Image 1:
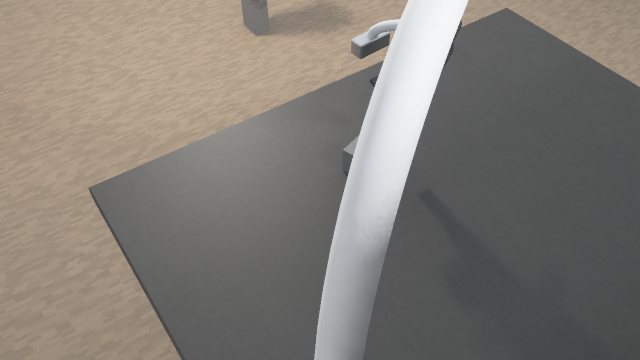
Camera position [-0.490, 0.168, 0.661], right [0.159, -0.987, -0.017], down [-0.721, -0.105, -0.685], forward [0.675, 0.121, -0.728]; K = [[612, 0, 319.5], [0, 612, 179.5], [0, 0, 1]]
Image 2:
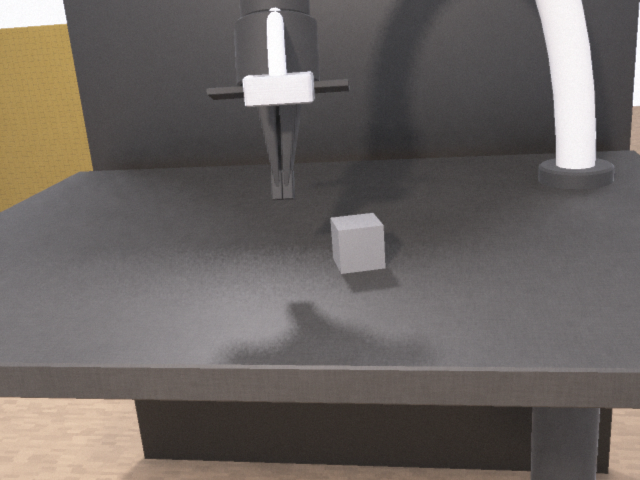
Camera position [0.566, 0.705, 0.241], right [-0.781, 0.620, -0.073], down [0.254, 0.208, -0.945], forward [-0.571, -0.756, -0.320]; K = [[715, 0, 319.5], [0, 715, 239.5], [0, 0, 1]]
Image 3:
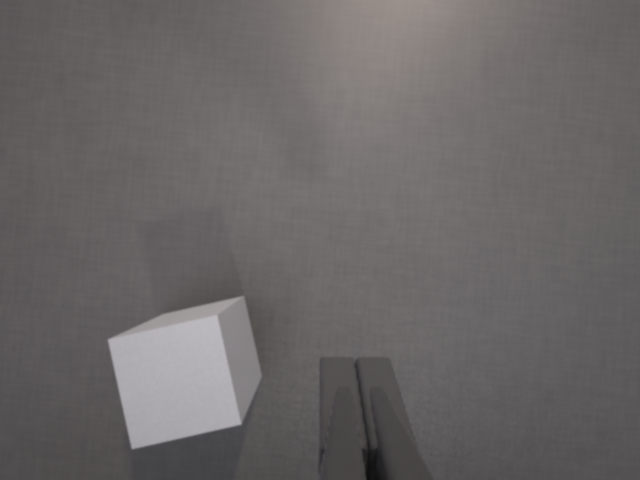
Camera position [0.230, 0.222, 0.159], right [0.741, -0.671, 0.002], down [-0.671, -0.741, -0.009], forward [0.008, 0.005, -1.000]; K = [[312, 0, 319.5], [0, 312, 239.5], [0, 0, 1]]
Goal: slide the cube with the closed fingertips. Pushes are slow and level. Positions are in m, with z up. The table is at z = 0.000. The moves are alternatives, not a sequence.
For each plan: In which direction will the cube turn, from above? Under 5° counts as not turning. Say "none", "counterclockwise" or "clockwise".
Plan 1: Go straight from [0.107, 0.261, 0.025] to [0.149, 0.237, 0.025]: clockwise
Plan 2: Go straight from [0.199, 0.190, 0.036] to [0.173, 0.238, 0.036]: counterclockwise
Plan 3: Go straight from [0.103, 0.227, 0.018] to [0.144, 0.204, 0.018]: counterclockwise
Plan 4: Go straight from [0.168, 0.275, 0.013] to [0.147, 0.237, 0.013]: counterclockwise
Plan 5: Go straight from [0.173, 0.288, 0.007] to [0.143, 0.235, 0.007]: counterclockwise
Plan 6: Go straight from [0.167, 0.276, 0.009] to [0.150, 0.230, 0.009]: counterclockwise
